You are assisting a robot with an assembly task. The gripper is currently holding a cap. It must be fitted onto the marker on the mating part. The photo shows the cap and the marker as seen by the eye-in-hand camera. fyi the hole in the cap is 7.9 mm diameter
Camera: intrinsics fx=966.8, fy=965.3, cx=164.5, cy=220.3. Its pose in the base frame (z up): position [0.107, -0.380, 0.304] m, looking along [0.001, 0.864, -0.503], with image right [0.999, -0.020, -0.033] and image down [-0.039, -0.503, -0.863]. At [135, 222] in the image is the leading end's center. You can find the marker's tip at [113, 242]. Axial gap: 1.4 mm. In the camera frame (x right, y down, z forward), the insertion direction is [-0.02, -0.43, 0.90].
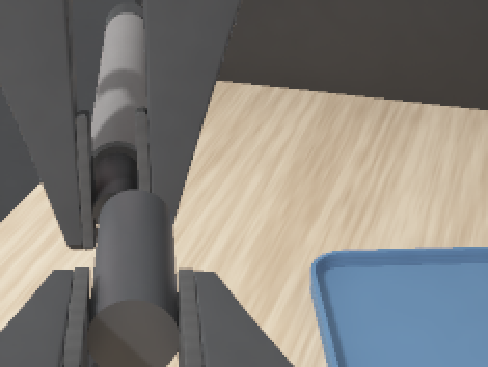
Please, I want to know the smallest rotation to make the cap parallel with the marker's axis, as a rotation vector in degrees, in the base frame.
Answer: [0, 0, 0]
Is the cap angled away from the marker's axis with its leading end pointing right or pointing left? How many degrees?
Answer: 0°
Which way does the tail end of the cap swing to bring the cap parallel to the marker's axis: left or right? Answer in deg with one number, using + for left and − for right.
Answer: 0
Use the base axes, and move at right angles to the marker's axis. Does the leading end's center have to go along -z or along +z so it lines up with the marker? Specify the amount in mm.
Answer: -z, 4 mm
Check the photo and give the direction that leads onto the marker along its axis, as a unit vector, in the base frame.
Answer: [0.00, 1.00, -0.08]
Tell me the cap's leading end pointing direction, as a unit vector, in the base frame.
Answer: [0.00, 1.00, -0.08]
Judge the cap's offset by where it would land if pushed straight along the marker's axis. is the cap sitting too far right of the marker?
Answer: yes
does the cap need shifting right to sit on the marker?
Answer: no
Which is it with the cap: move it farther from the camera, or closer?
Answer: Move it farther from the camera, 4 mm.
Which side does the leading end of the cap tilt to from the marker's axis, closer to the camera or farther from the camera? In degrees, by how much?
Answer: 0°
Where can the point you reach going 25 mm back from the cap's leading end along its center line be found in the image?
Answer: [133, 319]
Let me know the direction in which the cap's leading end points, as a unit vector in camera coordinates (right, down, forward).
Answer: [-0.02, -0.43, 0.90]
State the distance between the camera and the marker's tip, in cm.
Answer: 13.3 cm
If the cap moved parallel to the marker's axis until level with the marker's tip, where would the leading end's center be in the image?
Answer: [136, 218]
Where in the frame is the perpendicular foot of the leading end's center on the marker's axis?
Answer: [113, 247]
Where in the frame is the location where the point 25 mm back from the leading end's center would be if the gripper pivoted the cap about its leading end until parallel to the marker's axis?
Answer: [133, 319]
